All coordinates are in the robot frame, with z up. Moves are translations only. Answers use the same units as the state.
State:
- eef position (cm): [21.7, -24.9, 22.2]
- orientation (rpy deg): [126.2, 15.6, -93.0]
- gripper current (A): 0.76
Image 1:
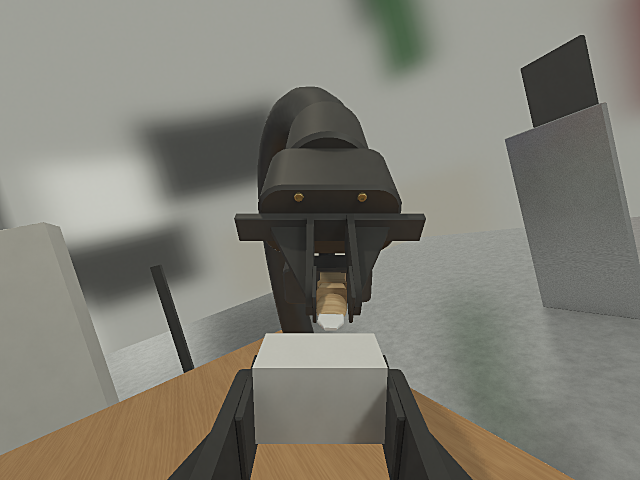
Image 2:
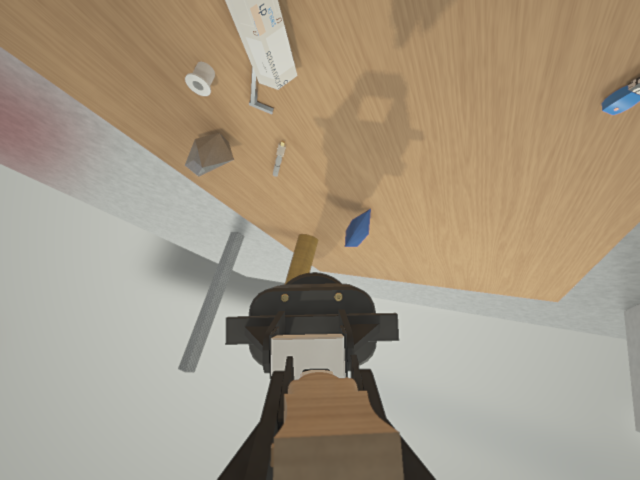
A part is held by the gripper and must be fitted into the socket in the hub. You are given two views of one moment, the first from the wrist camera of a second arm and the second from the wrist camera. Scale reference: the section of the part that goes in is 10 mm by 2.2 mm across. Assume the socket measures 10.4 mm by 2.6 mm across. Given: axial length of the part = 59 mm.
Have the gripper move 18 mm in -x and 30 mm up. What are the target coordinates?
[19.9, -24.9, 25.2]
